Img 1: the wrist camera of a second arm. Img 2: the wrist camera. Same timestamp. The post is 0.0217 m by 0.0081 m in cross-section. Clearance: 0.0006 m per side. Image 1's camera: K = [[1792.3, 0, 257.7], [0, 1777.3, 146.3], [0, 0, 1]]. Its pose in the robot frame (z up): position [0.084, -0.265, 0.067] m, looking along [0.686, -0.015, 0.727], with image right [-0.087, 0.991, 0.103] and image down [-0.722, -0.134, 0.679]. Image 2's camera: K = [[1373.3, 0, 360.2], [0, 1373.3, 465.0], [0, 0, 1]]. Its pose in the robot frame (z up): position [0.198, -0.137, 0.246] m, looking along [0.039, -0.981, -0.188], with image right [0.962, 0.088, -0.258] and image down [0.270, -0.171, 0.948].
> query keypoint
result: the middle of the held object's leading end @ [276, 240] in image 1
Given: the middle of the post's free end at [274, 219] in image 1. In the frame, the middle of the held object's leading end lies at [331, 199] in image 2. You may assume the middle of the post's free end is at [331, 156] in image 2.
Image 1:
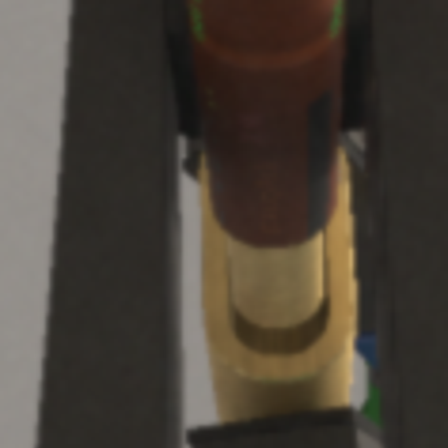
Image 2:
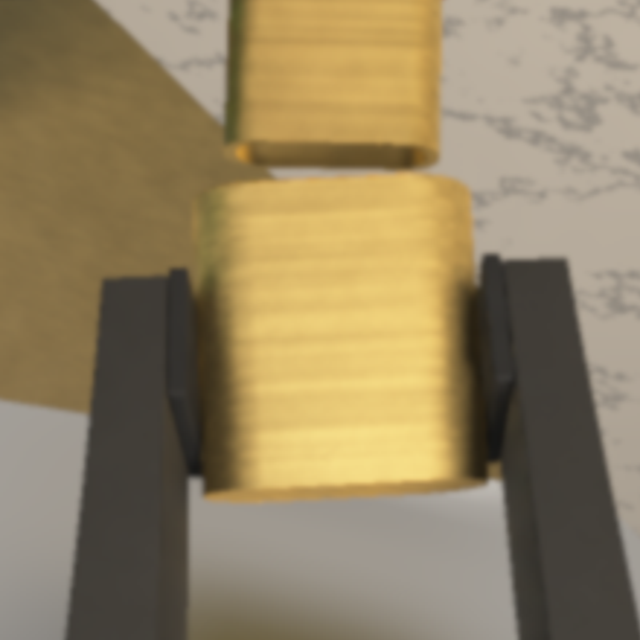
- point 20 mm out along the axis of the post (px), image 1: [278, 308]
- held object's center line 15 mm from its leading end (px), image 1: [278, 295]
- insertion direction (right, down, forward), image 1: [-0.03, -0.49, -0.87]
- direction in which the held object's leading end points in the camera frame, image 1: [-0.02, -0.42, -0.91]
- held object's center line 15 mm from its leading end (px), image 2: [338, 346]
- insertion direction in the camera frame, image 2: [0.02, -0.99, 0.12]
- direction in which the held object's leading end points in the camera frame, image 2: [-0.05, -0.99, 0.12]
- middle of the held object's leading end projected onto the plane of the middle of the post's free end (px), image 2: [332, 155]
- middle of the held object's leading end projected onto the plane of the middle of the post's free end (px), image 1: [275, 218]

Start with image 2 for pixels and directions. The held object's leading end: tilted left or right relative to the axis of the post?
left

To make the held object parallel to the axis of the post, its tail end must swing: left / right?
left

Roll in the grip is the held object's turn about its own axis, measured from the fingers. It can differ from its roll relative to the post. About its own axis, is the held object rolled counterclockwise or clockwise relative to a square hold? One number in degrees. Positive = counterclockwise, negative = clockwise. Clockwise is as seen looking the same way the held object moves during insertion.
0

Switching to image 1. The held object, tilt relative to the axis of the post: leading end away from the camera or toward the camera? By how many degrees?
toward, 4°
